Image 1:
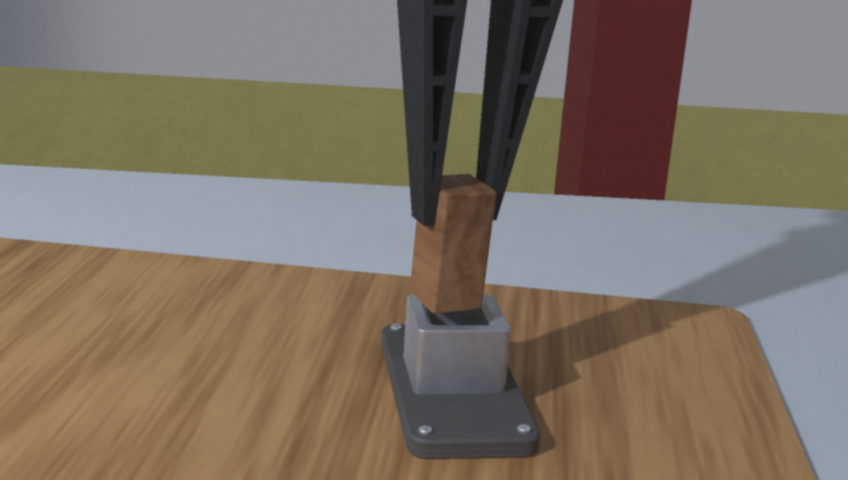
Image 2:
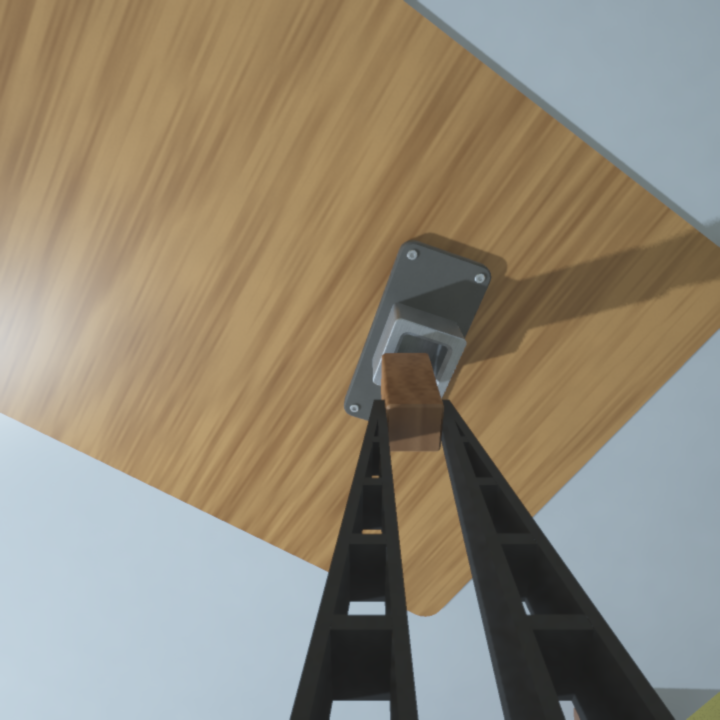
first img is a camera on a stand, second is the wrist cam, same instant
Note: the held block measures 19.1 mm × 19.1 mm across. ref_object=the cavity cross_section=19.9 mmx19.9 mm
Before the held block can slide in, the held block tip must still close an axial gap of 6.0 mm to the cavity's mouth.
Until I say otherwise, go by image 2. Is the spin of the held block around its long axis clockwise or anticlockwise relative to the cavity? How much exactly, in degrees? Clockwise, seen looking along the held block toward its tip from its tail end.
19° anticlockwise

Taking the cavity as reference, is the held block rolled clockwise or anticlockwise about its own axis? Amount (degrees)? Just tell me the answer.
19° anticlockwise

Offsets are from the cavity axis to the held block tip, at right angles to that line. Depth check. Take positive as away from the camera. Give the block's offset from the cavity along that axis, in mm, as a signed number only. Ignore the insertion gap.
+0.8

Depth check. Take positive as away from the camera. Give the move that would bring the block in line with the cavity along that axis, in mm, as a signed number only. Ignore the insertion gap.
-0.8

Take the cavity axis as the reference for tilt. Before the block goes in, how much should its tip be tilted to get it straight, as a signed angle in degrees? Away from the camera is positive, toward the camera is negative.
+3°

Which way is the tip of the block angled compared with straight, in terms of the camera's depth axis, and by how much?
Toward the camera, 3°
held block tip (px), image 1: (445, 300)
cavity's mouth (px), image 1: (457, 312)
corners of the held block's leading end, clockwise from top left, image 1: (410, 292), (455, 287), (480, 308), (433, 314)
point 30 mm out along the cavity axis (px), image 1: (464, 229)
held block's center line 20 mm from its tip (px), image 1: (451, 245)
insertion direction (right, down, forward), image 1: [-0.06, 0.94, 0.34]
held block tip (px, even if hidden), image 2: (404, 373)
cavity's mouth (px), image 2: (418, 362)
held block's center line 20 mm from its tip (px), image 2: (408, 397)
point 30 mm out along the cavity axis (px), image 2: (426, 394)
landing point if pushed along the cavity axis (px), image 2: (403, 367)
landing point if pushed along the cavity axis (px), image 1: (443, 316)

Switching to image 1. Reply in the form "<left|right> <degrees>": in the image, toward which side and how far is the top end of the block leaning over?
right 2

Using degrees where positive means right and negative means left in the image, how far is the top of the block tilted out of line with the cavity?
2°
